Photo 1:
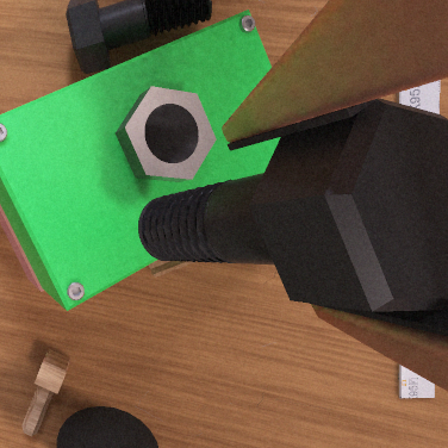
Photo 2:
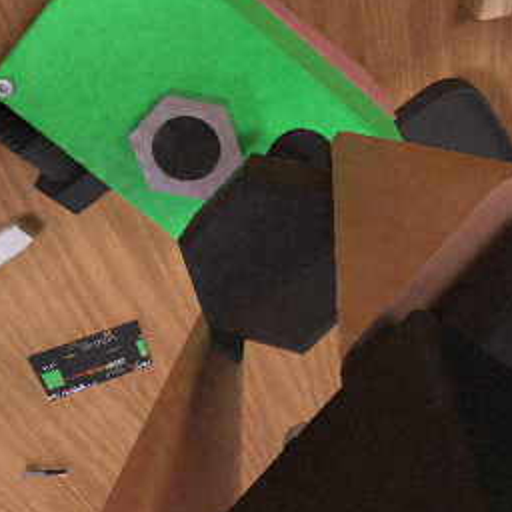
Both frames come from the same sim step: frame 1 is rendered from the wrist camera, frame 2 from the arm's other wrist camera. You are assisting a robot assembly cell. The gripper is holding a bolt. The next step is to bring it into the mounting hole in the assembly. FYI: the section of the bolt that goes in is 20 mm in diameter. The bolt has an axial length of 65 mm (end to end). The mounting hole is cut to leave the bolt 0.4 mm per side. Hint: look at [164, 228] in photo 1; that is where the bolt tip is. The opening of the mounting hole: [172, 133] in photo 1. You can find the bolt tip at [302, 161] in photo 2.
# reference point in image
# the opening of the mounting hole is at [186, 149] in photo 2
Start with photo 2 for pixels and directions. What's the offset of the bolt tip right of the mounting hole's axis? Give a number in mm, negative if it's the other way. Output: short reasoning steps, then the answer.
Tip at [302, 161], mounting hole at [186, 149]
Gap along the axis ≈ 15.0 mm
Pushed straight in, it lands at [301, 142]
Its miss has a component of 111.7 px right
Scale that way ≈ 3.36 px/mm
Offset = 111.7 / 3.36 = 33.2 mm
Final answer: 33.2
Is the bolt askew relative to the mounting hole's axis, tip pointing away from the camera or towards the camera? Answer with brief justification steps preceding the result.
If it were straight, the bolt would be seen about 22° from end-on
It's seen about 18° from end-on
Its rear end leans 22 - 18 = 4° towards the camera, so its tip points away from the camera
Final answer: Away
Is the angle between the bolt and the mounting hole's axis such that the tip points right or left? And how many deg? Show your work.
Tip at [302, 161]
50 mm back along its center line: [280, 236]
If it were straight, that would be at [307, 256]
The difference has a component of 29.7 px left
At about 5.03 px/mm, that's 29.7 / 5.03 = 5.9 mm
Its rear end leans asin(5.9 / 50) = 7° that way, so its tip points right
Final answer: Right, 7°
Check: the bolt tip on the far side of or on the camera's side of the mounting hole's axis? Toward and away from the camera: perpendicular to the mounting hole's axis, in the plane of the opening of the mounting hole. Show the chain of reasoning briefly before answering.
Photo 2: tip at [302, 161], mounting hole at [186, 149]
Photo 1: tip at [164, 228], mounting hole at [172, 133]
Let g be the gap along the axis, d the offset away from photo 2's camera, and s the offset to the right in photo 2
s ≈ 33.3 mm
In photo 2 it looks -9.1 mm out along the axis: 0.38 g + 0.9 d - 0.2 s = -9.1
In photo 1 it looks -12.2 mm out along the axis: 0.52 g - 0.45 d - 0.72 s = -12.2
Solving: g = 14.9 mm, d = -9.0 mm
Final answer: Camera's side
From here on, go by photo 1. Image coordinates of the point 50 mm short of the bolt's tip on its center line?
[326, 213]
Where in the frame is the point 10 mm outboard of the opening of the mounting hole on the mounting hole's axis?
[187, 126]
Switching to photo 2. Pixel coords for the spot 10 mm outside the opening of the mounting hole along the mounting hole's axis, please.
[180, 161]
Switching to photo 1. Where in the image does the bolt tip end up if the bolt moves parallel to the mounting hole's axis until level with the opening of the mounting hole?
[143, 227]
